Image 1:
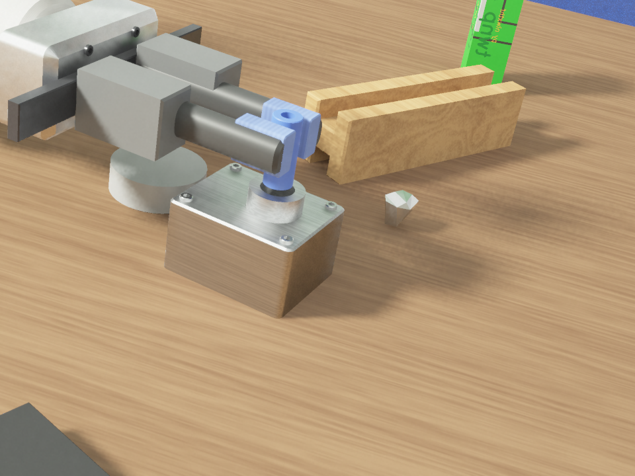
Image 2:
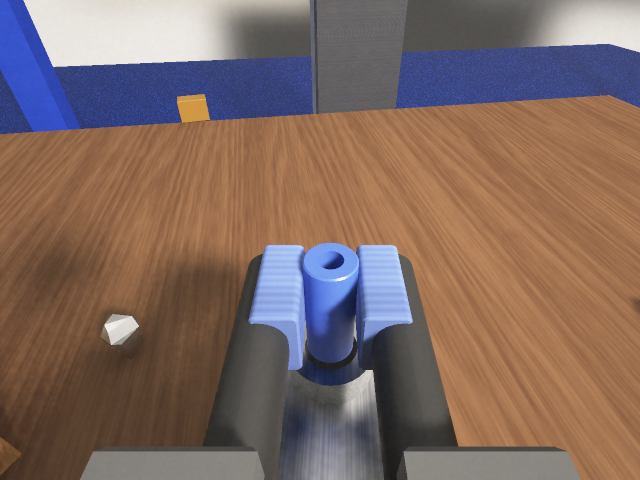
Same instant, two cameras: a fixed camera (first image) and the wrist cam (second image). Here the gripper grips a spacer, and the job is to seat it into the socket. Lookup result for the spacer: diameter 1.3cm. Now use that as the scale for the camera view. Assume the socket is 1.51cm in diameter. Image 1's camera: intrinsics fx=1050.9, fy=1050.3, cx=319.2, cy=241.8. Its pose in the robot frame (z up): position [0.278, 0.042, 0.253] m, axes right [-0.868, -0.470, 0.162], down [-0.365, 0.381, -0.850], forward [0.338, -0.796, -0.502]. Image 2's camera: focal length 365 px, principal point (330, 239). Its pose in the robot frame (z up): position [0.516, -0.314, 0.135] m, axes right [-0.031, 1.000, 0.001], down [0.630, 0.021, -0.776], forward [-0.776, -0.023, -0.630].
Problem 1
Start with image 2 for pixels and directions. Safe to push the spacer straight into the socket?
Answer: Yes. It's lined up and straight, so push it straight in.
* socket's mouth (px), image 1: (277, 188)
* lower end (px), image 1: (277, 182)
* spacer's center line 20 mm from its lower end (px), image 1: (284, 140)
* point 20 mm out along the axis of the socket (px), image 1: (284, 146)
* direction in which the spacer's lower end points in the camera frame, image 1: [-0.16, 0.85, 0.50]
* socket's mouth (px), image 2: (331, 345)
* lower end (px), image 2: (330, 342)
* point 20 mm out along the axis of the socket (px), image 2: (331, 299)
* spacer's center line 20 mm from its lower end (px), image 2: (330, 294)
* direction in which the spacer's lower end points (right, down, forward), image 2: [0.00, 0.77, 0.63]
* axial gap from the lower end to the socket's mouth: 2.2 mm
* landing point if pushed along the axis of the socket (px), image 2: (330, 347)
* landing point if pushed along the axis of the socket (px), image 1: (277, 187)
